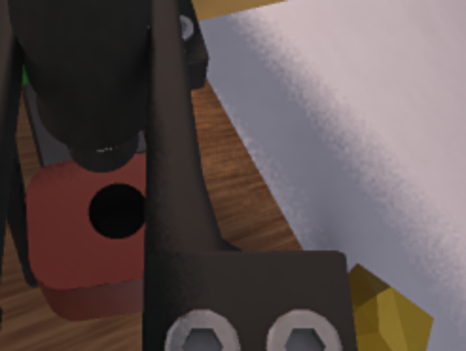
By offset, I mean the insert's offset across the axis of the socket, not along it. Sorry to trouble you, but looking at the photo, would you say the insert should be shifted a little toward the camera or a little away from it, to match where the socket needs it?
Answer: away
